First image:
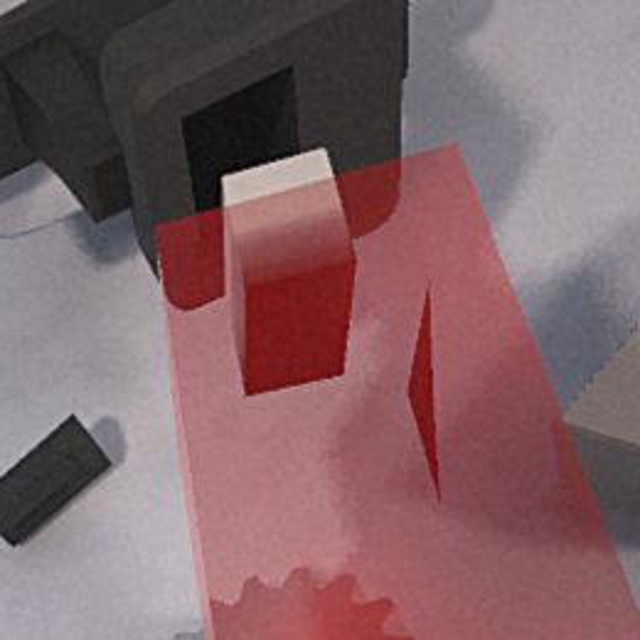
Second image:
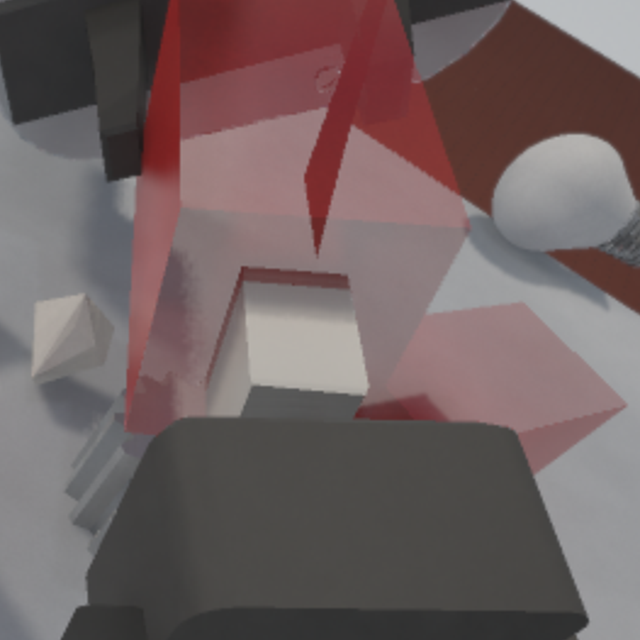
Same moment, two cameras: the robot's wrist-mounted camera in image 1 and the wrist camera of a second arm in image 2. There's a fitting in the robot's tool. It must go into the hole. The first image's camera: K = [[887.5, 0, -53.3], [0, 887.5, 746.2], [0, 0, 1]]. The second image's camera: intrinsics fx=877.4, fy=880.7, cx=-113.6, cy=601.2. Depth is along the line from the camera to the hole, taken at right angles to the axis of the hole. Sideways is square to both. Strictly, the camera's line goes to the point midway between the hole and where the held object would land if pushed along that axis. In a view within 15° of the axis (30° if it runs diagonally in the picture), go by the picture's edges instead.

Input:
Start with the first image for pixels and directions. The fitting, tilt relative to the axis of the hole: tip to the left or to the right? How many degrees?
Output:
13° right
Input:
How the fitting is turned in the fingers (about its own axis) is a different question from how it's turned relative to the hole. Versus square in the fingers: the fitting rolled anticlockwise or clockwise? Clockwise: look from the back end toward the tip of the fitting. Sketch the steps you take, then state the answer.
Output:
Across its tip, its midline runs from (225, 234) to (317, 209)
Square in the fingers, that would run from (227, 222) to (314, 222)
So it's rolled about 17° anticlockwise
Answer: Anticlockwise
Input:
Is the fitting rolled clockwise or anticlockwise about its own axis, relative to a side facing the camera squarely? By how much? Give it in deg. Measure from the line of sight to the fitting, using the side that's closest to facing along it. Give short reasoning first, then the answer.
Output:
Across its tip, its midline runs from (225, 234) to (317, 209)
Square to the camera, that would run from (226, 241) to (316, 201)
So it's rolled about 12° clockwise
Answer: 12° clockwise
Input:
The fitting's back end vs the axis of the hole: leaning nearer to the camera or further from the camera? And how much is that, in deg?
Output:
3° further
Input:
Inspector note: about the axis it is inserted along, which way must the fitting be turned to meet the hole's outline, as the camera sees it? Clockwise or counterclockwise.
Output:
counterclockwise
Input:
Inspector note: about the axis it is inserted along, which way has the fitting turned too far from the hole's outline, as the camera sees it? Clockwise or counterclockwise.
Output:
clockwise
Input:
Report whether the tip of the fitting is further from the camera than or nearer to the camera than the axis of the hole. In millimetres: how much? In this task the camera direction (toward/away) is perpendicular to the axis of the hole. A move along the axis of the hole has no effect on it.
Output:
2.9 mm further
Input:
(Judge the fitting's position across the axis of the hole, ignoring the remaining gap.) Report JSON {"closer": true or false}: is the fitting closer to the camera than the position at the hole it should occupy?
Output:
{"closer": false}
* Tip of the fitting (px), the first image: (270, 222)
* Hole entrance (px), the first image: (245, 168)
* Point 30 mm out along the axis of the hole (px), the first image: (327, 274)
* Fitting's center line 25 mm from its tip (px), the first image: (302, 358)
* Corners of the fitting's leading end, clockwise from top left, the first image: (223, 176), (321, 148), (313, 263), (227, 285)
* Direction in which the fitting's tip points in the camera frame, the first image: [0.00, -0.91, 0.42]
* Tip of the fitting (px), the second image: (282, 445)
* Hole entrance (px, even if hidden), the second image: (313, 498)
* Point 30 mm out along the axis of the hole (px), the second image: (260, 288)
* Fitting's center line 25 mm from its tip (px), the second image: (269, 309)
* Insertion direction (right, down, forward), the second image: [0.00, 0.90, -0.44]
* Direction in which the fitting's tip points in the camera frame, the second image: [-0.19, 0.80, -0.57]
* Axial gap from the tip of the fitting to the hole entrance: 9.3 mm
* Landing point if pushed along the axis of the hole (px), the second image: (299, 515)
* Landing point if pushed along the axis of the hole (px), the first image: (248, 192)
